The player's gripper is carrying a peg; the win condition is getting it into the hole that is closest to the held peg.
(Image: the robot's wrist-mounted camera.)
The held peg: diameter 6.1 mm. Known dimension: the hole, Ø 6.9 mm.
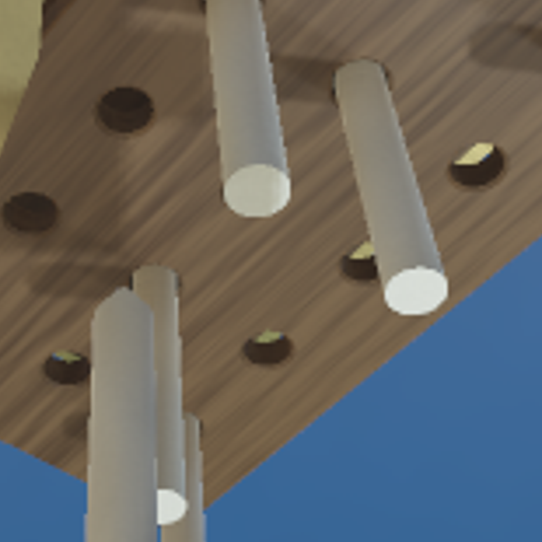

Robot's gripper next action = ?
Shift the peg 2.3 mm closer to the camera. Then push it straight in.
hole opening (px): [125, 112]
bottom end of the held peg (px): [123, 293]
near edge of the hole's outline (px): [125, 89]
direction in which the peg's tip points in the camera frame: [0.00, -0.58, 0.81]
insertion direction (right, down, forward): [0.00, -0.58, 0.81]
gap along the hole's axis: 30.3 mm
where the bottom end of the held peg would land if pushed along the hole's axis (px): [125, 128]
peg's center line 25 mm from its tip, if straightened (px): [122, 485]
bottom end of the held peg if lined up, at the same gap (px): [124, 277]
